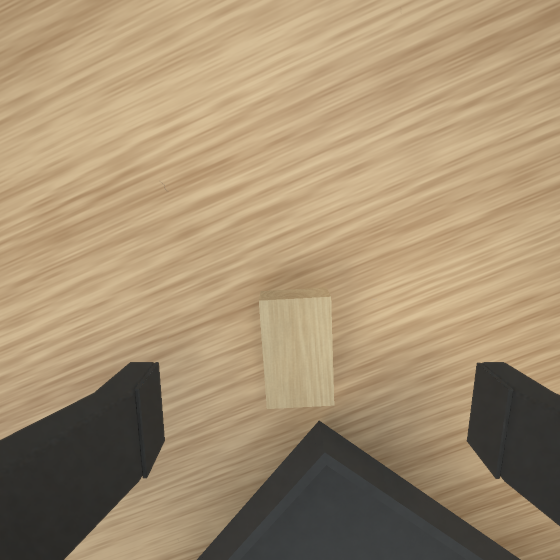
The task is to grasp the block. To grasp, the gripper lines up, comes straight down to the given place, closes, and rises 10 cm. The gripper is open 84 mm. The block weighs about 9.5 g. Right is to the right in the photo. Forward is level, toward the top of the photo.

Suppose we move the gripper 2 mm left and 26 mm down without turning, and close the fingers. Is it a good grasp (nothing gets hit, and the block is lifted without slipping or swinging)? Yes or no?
No

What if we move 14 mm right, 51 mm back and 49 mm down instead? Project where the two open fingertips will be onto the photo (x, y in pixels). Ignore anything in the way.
(237, 447) and (431, 447)

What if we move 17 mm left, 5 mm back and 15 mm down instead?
(123, 392) and (390, 392)
